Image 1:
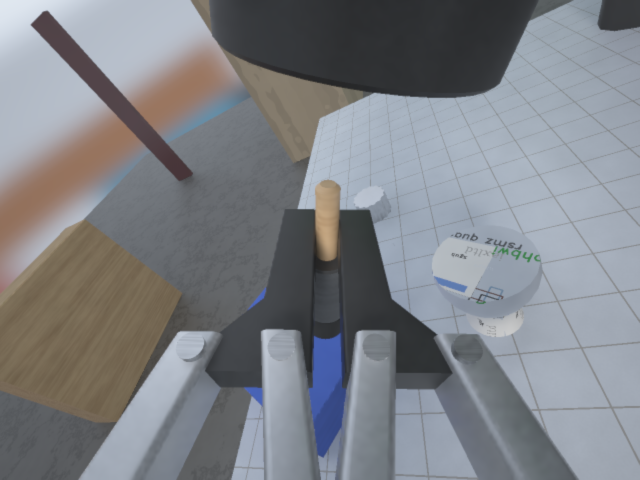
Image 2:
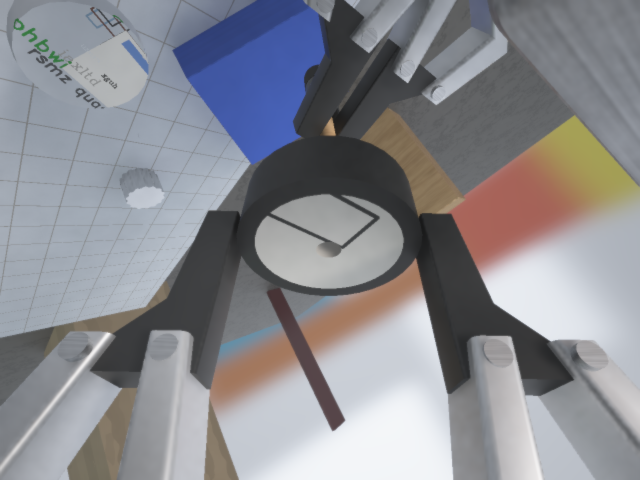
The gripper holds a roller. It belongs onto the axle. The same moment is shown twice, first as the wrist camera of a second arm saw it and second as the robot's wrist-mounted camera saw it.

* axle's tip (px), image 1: (328,183)
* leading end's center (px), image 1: (355,53)
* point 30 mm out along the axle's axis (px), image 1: (331,10)
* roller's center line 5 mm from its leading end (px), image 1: (362,16)
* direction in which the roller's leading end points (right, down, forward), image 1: [-0.13, 0.75, 0.65]
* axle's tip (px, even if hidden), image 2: (330,156)
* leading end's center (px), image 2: (328,206)
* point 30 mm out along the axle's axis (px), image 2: (342,226)
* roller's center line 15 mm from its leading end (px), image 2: (328,247)
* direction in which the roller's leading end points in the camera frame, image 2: [0.01, -0.76, 0.65]
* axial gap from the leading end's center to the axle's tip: 24.3 mm
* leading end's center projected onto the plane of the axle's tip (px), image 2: (320,150)
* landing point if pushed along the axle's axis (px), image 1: (347,183)
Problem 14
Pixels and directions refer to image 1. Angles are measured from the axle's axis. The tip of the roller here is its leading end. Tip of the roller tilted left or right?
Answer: Left
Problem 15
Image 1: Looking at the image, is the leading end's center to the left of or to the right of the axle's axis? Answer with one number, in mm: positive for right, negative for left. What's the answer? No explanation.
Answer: 4.1
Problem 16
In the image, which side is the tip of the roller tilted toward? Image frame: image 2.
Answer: Right
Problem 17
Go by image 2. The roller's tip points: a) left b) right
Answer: b
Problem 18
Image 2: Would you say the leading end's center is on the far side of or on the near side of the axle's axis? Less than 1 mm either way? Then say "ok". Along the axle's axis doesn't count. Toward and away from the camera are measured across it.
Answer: near side
